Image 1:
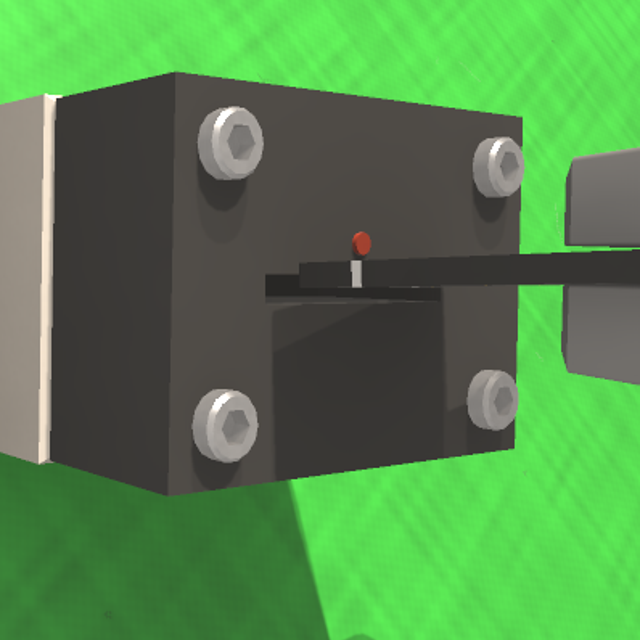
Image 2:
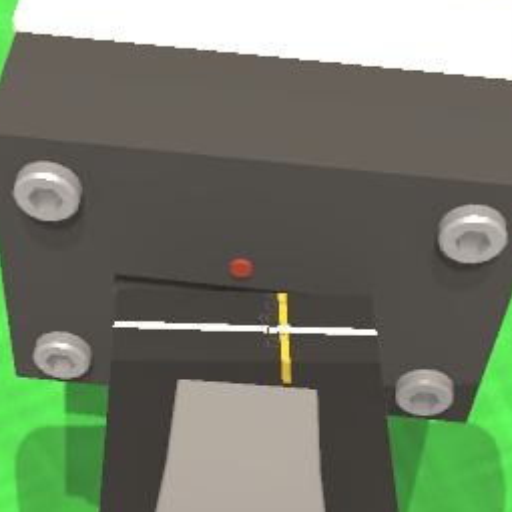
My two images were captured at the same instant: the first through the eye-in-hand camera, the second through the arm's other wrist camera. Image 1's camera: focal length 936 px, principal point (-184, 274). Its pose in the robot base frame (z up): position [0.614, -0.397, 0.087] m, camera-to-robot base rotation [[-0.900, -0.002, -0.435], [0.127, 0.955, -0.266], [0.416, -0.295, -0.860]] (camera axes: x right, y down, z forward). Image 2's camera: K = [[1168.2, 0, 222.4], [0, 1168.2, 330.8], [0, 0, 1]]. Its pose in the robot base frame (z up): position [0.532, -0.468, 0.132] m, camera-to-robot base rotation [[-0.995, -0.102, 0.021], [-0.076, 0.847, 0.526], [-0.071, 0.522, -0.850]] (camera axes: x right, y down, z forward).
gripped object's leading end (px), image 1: (376, 275)
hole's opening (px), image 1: (358, 288)
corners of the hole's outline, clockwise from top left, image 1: (265, 274), (440, 274), (440, 301), (264, 304)
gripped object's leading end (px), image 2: (244, 298)
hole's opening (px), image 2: (238, 296)
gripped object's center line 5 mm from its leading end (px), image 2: (244, 337)
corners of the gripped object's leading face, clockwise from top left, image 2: (117, 286), (371, 294), (368, 309), (117, 301)
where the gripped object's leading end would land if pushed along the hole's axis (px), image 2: (245, 288)
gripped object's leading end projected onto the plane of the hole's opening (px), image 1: (362, 275)
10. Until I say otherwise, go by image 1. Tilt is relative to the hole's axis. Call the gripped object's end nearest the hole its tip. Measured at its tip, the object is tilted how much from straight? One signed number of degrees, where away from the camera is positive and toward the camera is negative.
-5°
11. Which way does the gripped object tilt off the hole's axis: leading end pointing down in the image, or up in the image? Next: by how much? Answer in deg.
down, 3°
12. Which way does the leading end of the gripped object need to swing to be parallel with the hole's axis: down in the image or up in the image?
up
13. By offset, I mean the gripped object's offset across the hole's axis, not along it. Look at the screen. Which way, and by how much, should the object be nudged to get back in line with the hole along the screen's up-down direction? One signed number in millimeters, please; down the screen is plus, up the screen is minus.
+1.2 mm
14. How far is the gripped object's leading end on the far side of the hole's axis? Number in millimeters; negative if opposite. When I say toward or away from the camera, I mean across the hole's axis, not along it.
0.5
